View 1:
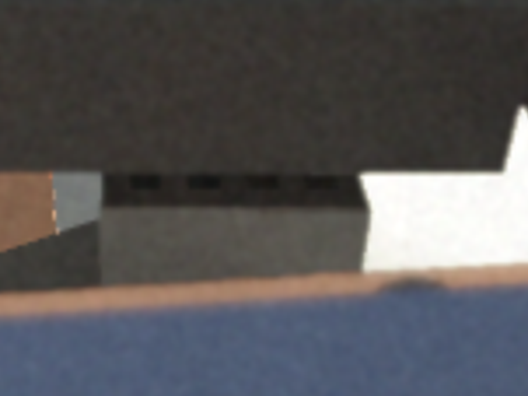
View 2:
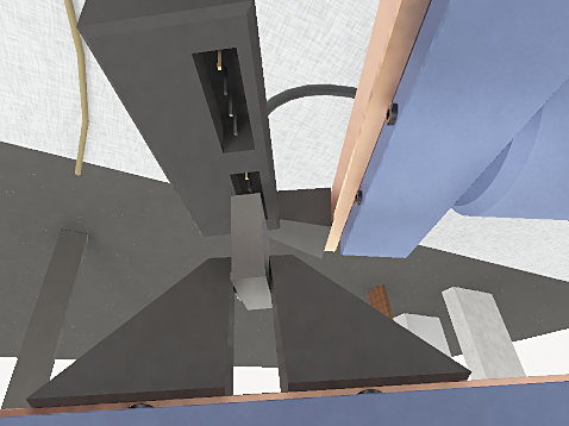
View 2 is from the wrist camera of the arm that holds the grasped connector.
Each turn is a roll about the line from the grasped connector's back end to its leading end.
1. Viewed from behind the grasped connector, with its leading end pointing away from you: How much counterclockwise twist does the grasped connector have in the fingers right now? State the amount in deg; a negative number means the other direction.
+7.3

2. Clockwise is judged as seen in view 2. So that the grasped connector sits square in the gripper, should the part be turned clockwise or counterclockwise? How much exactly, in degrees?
Clockwise, 7.3°

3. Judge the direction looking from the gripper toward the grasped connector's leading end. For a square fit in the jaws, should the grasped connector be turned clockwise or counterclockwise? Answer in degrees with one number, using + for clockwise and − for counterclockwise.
+7.3

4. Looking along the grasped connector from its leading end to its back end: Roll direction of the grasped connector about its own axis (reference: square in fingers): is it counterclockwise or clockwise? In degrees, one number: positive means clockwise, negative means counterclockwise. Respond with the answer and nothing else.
+7.3
